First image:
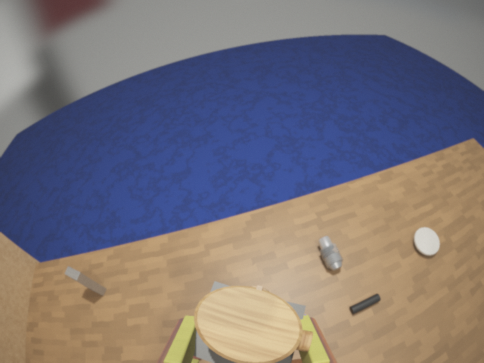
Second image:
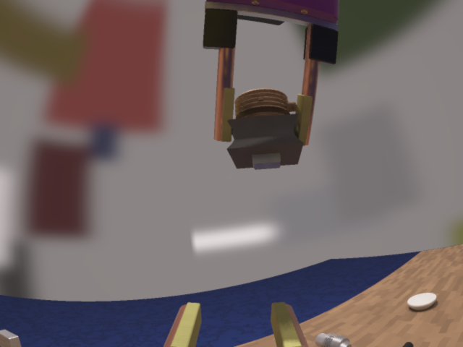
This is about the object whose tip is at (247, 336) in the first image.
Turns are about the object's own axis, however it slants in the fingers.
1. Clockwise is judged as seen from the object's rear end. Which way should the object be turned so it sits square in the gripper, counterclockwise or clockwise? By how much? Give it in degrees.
18° counterclockwise
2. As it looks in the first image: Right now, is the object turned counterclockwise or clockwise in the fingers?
clockwise
